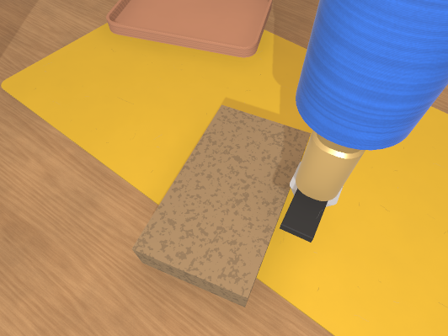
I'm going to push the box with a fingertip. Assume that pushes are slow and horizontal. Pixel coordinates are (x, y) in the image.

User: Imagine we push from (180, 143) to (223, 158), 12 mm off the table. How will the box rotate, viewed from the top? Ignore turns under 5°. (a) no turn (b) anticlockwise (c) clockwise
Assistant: c
